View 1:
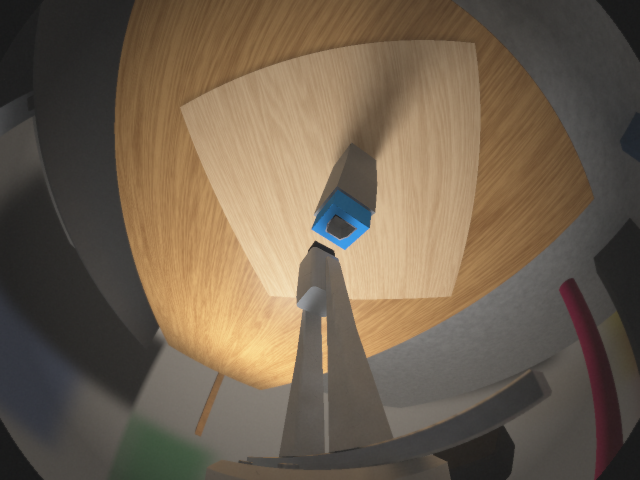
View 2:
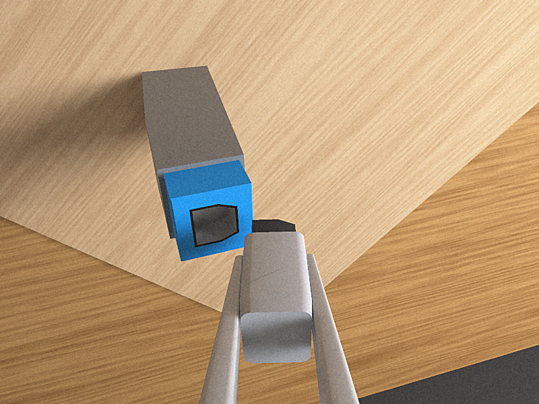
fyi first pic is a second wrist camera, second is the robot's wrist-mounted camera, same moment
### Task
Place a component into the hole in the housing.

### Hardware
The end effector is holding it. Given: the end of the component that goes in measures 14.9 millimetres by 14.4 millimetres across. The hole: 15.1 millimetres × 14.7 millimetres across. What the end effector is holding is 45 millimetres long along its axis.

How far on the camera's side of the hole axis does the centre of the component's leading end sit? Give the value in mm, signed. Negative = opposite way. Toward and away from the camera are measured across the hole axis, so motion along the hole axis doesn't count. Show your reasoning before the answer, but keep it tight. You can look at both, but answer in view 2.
View 2: tip at (274, 236), hole at (215, 224)
View 1: tip at (319, 253), hole at (339, 228)
Let g be the gap along the axis, d the offset away from view 2's camera, and s the offset to the right in view 2
s ≈ 16.6 mm
In view 2 it looks 11.1 mm out along the axis: 0.64 g + 0.77 d - 0.06 s = 11.1
In view 1 it looks -8.8 mm across the axis (right is positive): -0.99 d - 0.12 s = -8.8
Solving: g = 10.6 mm, d = 6.9 mm
=> -6.9
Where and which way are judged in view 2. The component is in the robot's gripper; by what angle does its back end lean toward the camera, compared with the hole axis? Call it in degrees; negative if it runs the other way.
10
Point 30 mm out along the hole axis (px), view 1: (329, 263)
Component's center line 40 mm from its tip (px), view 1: (319, 296)
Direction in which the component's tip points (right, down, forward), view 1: [-0.01, -0.52, 0.85]
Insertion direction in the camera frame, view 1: [0.23, -0.67, 0.70]
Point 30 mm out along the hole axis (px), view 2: (238, 284)
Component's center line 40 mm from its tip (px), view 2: (276, 325)
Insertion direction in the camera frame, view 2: [-0.32, -0.56, 0.77]
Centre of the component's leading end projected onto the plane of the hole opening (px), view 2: (264, 218)
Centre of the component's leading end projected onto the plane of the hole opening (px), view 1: (322, 241)
